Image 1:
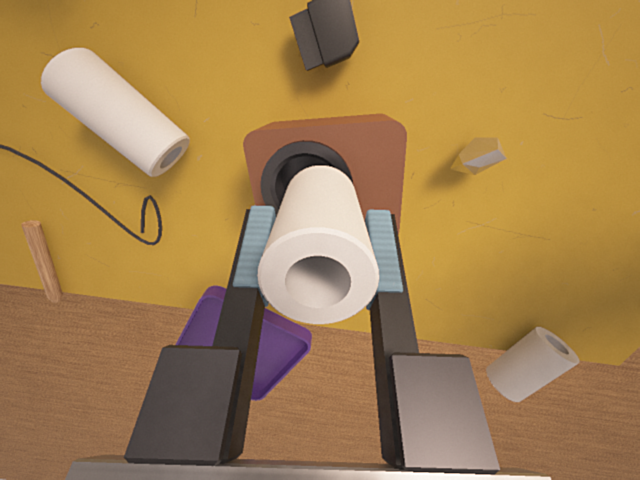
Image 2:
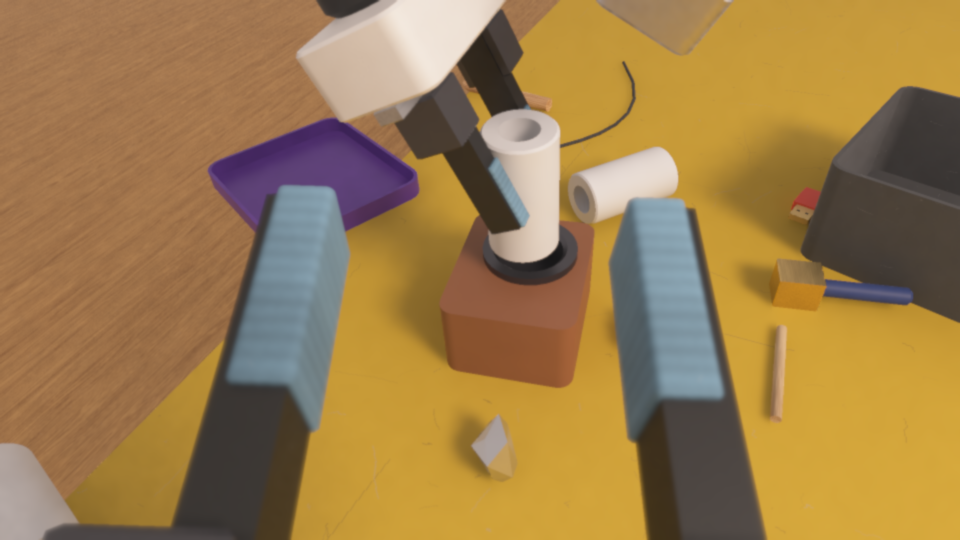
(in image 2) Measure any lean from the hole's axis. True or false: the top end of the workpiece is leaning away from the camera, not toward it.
False
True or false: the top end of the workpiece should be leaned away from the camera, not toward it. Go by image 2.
True
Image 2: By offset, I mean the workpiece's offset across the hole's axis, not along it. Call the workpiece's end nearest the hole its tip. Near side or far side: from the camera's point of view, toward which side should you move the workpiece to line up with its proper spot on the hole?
Far side
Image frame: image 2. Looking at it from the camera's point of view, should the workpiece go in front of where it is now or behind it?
behind
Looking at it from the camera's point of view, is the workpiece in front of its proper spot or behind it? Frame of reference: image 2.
front
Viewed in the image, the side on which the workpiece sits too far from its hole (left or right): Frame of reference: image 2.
Left
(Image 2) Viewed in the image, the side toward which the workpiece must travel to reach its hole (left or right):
Right
